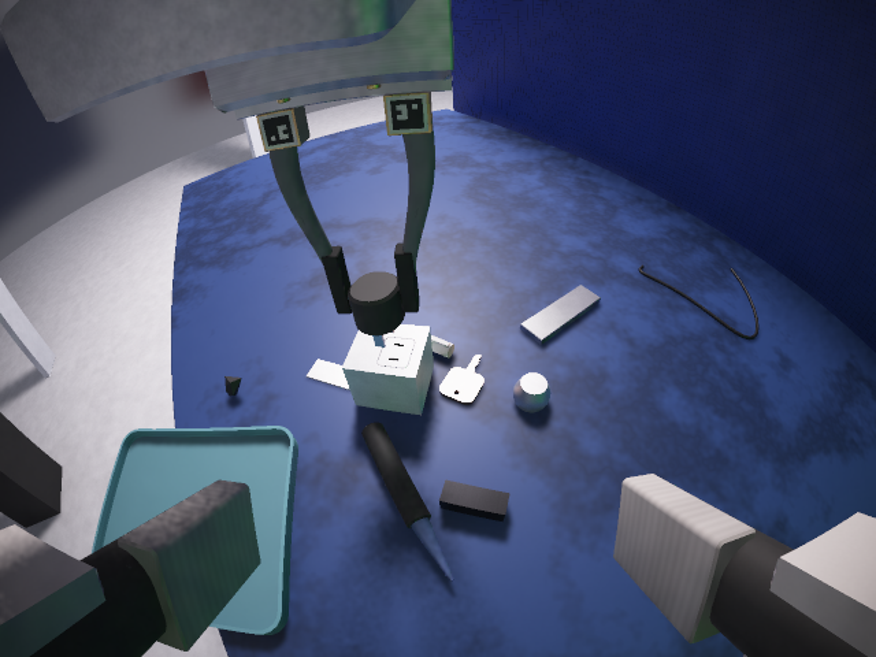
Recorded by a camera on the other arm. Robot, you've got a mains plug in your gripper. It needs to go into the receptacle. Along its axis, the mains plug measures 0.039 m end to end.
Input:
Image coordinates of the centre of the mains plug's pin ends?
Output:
(385, 339)
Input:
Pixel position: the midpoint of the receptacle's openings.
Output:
(396, 352)
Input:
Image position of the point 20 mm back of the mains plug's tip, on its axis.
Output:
(379, 312)
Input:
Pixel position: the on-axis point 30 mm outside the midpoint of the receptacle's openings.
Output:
(389, 318)
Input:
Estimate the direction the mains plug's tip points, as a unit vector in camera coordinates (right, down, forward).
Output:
[0.07, 0.73, 0.68]
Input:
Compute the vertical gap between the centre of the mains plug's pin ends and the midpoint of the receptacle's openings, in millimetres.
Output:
26.0 mm
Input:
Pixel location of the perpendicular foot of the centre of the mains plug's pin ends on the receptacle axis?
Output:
(390, 323)
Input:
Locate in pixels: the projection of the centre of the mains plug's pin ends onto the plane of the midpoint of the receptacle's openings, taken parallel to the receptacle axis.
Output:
(391, 367)
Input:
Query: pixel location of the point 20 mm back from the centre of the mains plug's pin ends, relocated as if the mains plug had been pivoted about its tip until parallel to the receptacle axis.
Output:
(379, 313)
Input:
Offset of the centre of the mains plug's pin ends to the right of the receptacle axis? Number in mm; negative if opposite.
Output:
-5.1
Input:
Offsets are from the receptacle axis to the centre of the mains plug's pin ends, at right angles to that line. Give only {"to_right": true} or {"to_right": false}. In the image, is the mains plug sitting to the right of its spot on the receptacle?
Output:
{"to_right": false}
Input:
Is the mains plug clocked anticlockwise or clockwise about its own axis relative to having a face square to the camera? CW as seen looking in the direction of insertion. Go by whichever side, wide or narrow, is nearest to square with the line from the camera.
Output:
clockwise
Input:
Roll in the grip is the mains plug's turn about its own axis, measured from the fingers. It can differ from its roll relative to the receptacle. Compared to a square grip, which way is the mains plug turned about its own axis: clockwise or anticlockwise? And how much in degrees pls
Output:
clockwise, 17°
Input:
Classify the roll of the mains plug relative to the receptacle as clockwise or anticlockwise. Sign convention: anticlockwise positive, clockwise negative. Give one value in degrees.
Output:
-9
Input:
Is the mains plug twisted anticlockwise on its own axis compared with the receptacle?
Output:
no
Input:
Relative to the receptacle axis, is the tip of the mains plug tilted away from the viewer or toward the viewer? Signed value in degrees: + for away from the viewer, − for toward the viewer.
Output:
-2
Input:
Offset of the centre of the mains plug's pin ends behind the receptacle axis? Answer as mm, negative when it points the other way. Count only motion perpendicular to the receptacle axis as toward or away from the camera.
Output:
-12.2
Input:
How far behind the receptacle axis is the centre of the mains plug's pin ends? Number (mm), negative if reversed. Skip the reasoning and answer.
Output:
-12.2
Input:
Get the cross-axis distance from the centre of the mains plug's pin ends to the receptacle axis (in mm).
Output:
13.2 mm
